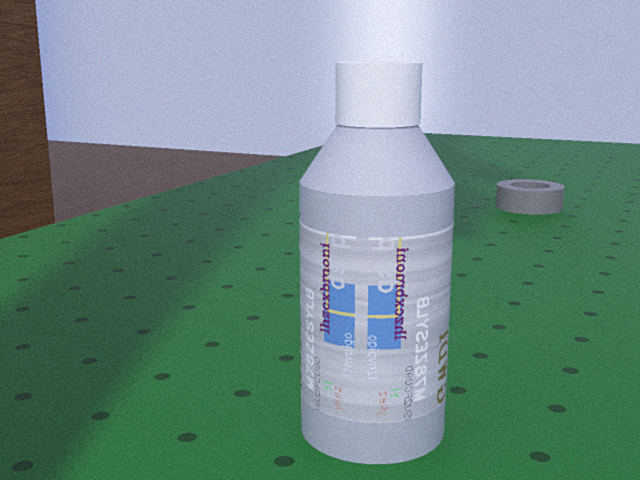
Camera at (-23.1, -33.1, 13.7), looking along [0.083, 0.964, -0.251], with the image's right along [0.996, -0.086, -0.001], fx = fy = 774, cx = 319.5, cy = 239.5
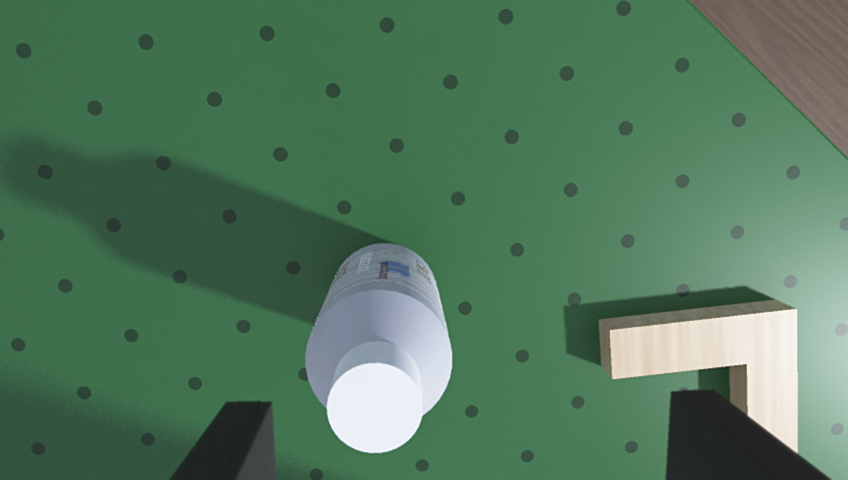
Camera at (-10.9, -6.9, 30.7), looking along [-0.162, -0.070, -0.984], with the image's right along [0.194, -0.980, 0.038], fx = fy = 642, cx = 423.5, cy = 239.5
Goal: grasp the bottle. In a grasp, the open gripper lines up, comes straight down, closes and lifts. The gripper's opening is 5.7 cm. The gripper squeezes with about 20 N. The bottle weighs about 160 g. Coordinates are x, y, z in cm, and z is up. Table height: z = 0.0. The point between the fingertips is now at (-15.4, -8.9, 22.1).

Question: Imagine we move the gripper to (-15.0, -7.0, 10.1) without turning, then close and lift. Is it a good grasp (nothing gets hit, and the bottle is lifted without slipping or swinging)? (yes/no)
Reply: no

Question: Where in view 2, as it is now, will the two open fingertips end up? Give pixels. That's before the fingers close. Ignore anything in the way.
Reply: (288, 252) and (463, 249)

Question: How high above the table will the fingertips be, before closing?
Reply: 10.1 cm
